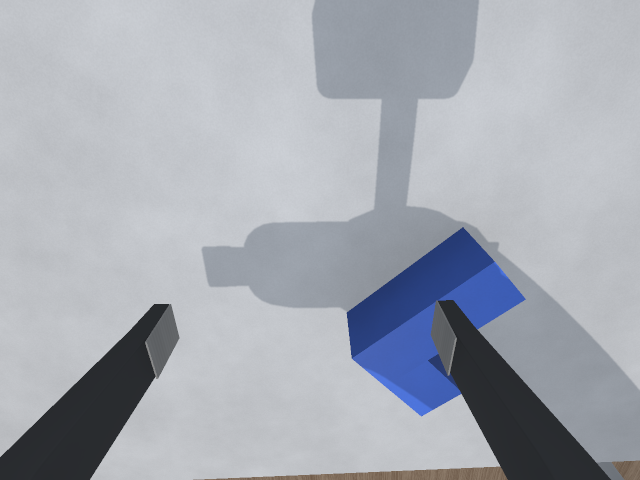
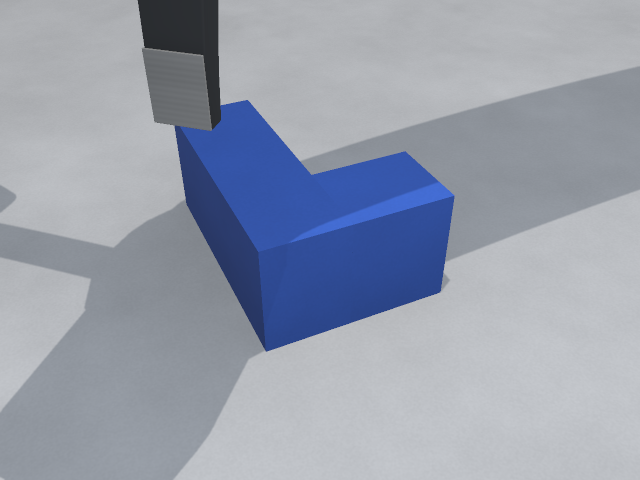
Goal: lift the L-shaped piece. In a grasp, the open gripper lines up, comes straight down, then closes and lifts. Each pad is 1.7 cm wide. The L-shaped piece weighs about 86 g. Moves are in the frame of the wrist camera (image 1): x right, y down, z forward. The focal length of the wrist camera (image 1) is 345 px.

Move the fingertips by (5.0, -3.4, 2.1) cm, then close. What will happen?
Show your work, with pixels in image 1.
Open fingertips: (303, 236) and (526, 233)
Their height above the table: 1.3 cm
Way in: clear.
The fingers overlap it by 2.2 cm from their tips.
They only catch its edge, so the first finger pushes it aside.
Answer: A finger catches its edge, and pushes it aside.

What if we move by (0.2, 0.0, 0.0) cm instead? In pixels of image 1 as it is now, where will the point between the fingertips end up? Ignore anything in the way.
(308, 319)

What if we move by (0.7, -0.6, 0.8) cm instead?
(320, 301)

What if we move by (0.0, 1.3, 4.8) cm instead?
(308, 323)

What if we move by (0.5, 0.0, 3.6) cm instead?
(317, 303)
